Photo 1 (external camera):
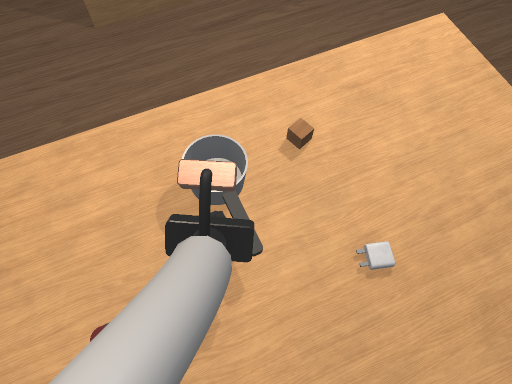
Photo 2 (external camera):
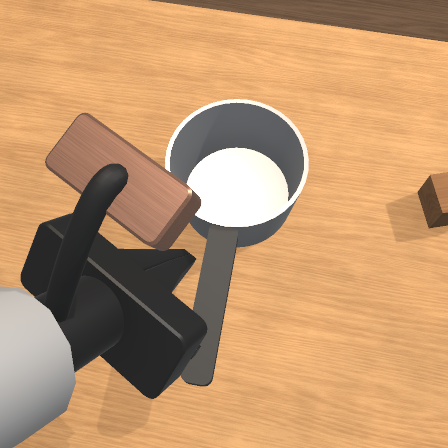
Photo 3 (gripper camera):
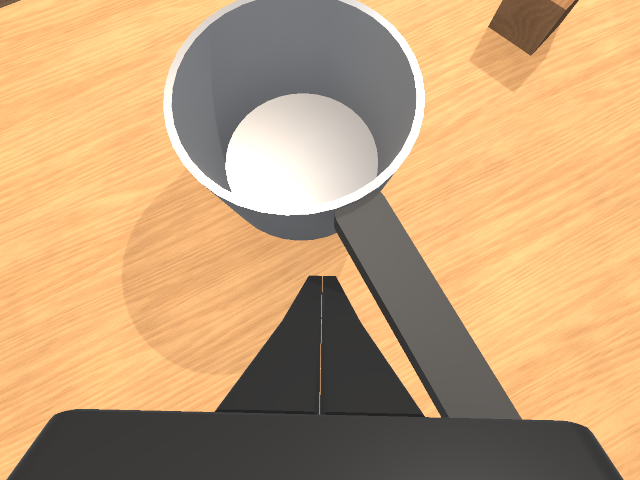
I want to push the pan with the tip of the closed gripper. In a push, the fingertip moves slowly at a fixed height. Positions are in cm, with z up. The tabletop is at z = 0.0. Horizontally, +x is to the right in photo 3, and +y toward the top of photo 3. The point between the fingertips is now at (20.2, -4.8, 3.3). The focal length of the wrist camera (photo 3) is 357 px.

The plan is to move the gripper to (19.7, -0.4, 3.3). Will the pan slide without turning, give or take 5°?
Yes.
